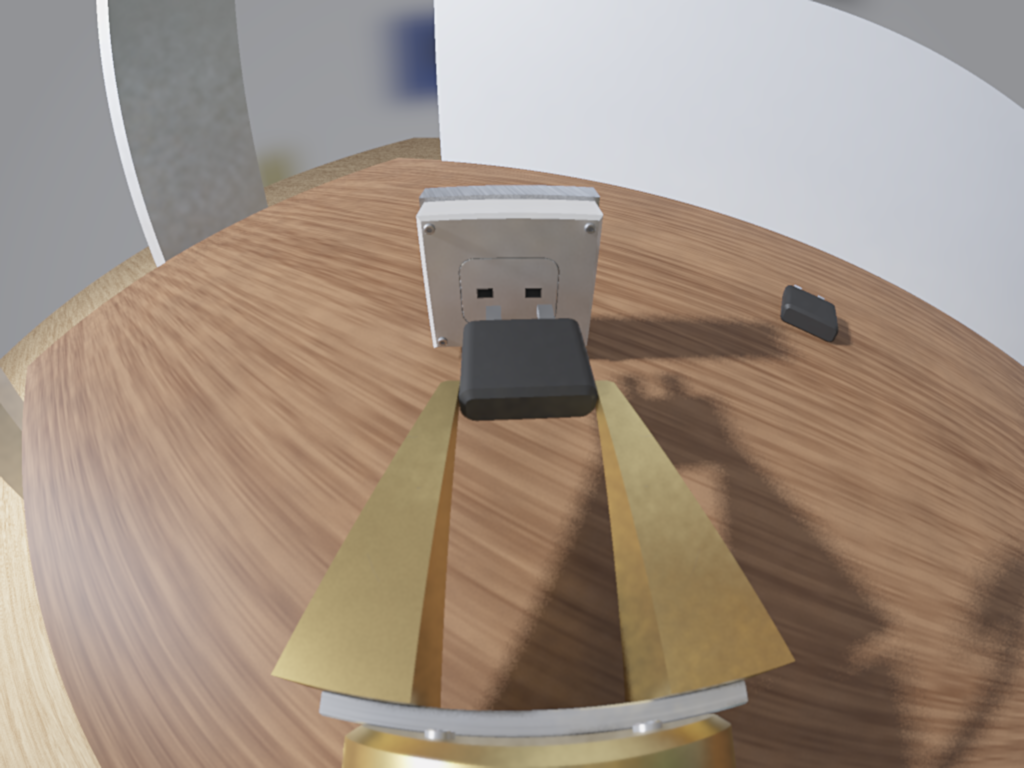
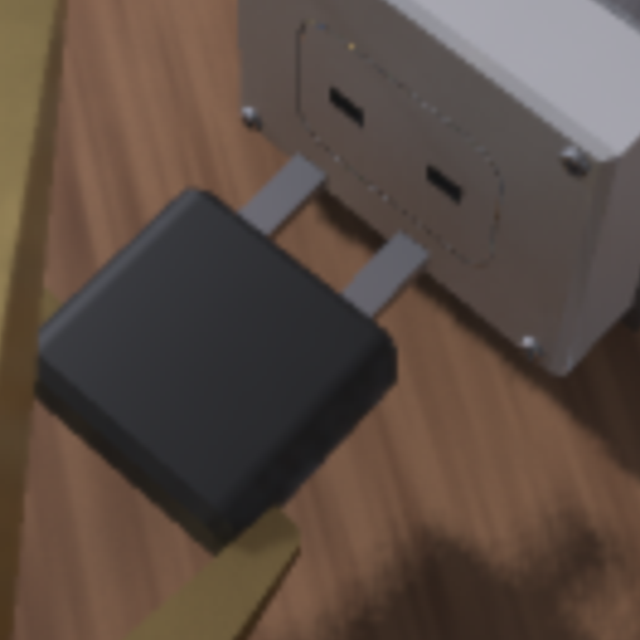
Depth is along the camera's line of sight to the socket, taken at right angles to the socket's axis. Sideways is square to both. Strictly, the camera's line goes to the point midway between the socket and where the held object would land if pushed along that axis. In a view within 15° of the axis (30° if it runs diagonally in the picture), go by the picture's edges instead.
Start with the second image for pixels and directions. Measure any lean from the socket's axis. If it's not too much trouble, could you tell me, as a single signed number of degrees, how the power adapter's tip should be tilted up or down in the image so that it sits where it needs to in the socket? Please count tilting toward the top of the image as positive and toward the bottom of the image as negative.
-2.5°

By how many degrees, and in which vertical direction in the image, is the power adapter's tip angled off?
2.5° up

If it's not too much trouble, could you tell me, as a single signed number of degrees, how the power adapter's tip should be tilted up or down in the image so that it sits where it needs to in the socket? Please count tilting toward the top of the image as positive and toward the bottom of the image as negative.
-2.5°

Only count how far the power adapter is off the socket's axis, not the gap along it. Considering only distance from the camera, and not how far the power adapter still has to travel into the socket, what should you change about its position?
Move it farther from the camera

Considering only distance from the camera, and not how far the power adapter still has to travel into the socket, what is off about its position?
It is too close to the camera

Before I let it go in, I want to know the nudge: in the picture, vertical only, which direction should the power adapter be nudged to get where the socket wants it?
Up

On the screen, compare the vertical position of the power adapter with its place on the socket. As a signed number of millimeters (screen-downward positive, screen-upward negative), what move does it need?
-4.1 mm
